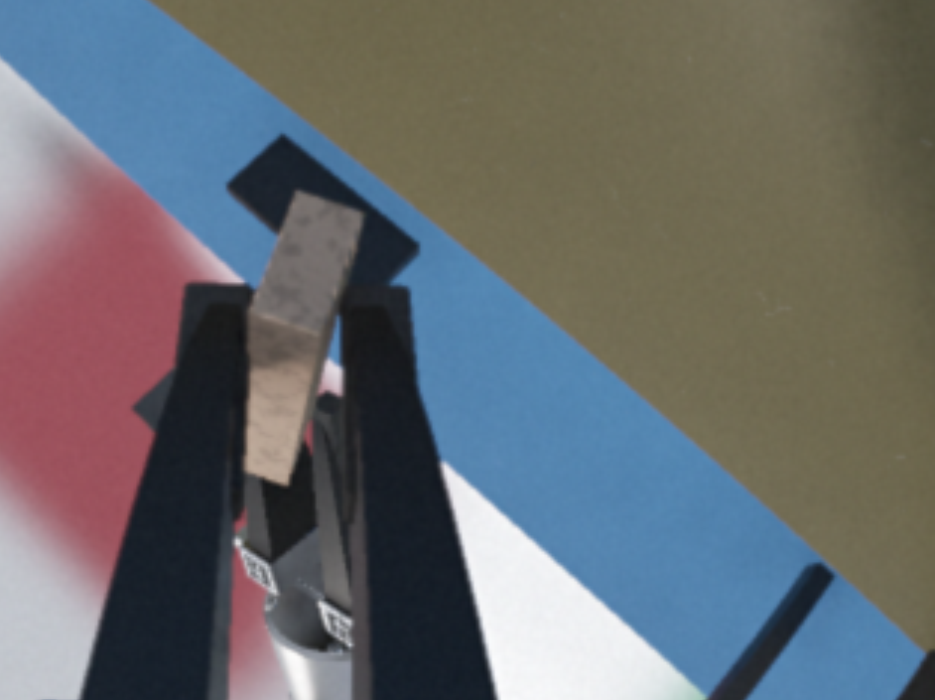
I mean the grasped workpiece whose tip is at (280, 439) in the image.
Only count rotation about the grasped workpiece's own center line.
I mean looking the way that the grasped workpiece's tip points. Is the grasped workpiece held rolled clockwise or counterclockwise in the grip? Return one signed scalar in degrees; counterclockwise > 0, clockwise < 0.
-18
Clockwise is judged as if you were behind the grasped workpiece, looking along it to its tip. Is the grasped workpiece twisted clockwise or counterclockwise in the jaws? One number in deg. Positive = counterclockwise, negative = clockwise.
-18
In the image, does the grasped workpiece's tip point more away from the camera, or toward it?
away
